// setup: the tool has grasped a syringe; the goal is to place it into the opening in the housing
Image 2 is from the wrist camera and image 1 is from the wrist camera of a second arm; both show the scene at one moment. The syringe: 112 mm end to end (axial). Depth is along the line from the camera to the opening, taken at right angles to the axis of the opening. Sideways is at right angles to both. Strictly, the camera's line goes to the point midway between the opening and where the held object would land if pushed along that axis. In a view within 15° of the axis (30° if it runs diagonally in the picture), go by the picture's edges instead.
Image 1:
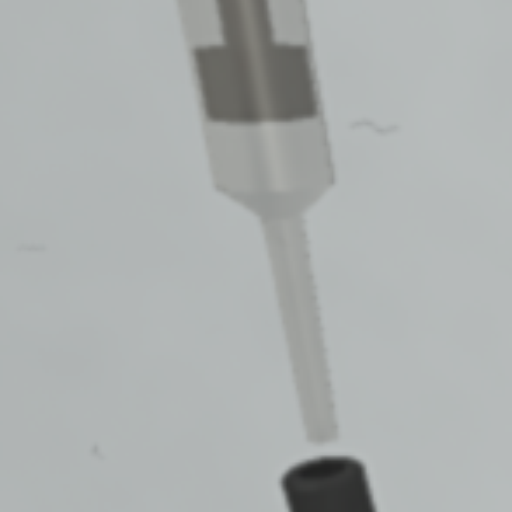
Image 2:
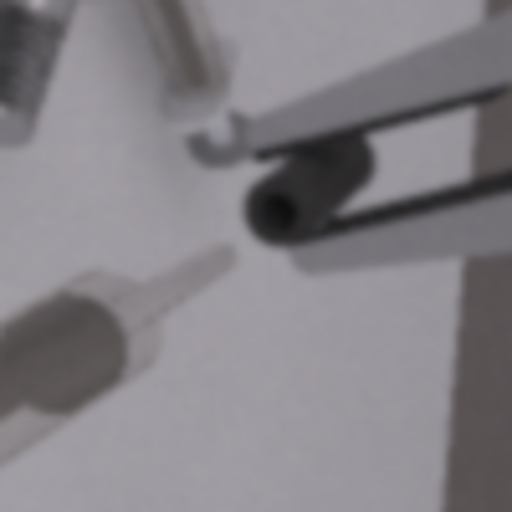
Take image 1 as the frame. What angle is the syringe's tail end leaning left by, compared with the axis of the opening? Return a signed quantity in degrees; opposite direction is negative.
-4
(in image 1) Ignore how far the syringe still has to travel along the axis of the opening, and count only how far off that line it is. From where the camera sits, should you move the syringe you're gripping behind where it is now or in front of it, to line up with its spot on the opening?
In front
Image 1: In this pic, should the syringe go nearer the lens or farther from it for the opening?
Nearer
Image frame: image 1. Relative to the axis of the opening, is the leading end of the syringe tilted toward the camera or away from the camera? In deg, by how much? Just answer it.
4 degrees toward
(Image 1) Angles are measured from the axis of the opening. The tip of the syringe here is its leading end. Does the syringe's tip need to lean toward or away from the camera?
It needs to lean away from the camera.
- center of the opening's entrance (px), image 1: (321, 470)
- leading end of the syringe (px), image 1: (323, 438)
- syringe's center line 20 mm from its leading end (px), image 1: (285, 236)
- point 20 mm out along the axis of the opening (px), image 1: (266, 267)
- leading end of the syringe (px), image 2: (223, 256)
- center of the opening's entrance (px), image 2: (278, 213)
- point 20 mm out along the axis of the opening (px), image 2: (215, 264)
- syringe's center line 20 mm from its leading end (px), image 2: (134, 310)
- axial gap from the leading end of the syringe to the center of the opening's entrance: 0.3 mm
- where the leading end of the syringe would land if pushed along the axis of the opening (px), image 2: (224, 255)
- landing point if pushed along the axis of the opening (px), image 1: (324, 441)
